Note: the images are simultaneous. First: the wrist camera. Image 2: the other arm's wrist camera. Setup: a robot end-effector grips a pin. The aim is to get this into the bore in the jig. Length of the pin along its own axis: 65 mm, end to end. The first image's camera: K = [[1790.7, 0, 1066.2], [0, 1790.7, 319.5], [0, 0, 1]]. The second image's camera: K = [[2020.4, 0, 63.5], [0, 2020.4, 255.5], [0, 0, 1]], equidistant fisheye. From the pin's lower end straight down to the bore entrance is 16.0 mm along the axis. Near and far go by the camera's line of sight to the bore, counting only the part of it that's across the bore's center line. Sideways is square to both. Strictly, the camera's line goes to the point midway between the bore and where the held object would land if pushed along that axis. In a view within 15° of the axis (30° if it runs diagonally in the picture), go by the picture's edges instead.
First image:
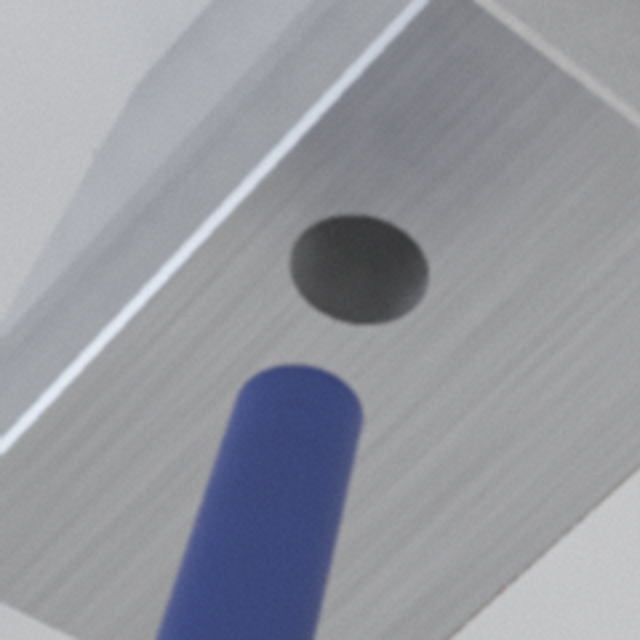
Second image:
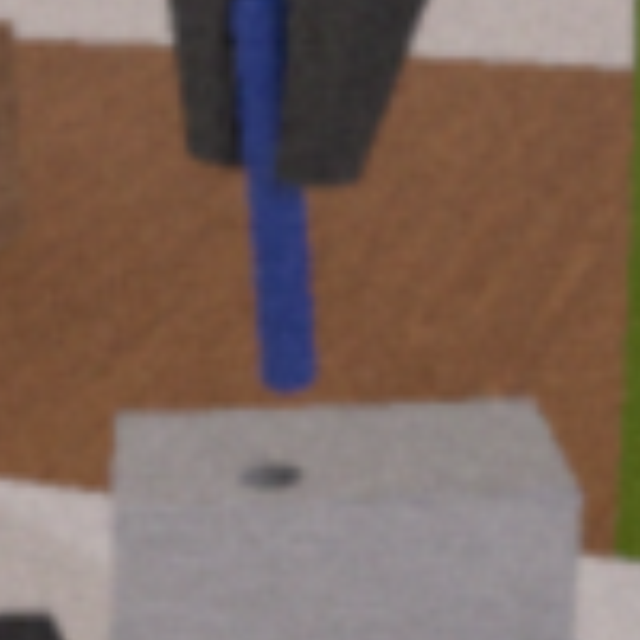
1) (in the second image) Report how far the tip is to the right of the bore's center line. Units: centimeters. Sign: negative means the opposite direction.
0.30
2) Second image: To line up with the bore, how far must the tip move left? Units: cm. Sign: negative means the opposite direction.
0.30
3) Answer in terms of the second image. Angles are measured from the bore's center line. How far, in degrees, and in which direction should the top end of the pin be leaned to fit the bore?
3° to the right
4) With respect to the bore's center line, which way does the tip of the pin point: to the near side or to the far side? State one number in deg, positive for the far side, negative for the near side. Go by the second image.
1
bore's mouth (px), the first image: (360, 271)
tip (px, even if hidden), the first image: (301, 406)
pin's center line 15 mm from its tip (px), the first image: (267, 527)
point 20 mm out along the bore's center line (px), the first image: (318, 414)
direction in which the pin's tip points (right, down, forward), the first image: [-0.20, -0.52, 0.83]
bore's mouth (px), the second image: (271, 476)
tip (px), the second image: (289, 385)
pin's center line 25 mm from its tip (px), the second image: (279, 238)
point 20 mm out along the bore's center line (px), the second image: (270, 362)
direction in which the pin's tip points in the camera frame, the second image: [0.10, 0.95, 0.29]
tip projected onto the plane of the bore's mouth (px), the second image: (289, 475)
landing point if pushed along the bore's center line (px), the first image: (336, 292)
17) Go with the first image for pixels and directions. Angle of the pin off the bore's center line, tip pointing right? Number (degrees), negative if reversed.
-1
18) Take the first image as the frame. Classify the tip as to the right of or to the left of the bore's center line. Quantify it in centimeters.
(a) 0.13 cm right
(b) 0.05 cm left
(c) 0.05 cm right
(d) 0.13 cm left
d
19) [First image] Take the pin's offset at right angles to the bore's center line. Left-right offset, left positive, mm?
1.3 mm
